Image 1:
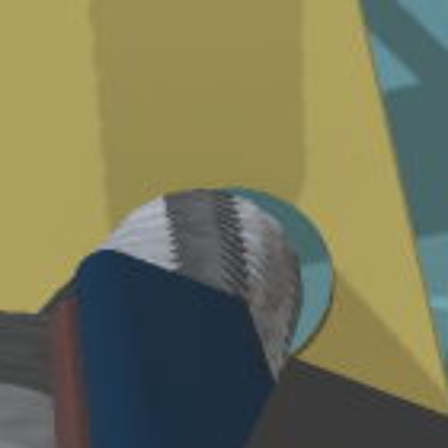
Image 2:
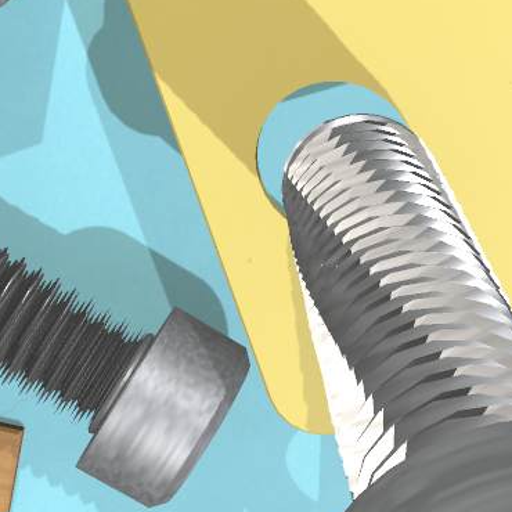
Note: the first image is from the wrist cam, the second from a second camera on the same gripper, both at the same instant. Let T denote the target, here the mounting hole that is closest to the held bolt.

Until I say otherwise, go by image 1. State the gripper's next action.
Tilt the held bolt's rear end 8.7 deg right and 10.3 deg away from the camera, pivoting on its tip. Shift the held bolt 2.7 mm right and 2.5 mm away from the camera. Then slide it straight in.
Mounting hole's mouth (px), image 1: (231, 285)
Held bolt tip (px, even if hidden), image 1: (203, 285)
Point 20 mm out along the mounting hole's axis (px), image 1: (248, 362)
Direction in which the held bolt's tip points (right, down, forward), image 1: [0.23, -0.12, 0.96]
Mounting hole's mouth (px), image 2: (335, 160)
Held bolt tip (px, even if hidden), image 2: (359, 185)
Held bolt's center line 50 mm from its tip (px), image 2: (432, 382)
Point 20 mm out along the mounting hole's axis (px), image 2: (323, 199)
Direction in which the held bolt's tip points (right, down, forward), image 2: [-0.23, -0.43, 0.88]
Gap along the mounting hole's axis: 5.4 mm
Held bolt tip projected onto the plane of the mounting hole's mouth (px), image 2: (361, 174)
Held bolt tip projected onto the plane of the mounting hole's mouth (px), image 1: (199, 267)
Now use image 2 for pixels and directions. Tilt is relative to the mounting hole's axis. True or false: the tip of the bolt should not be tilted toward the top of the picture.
True
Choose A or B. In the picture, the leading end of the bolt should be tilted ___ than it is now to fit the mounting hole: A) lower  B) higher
A
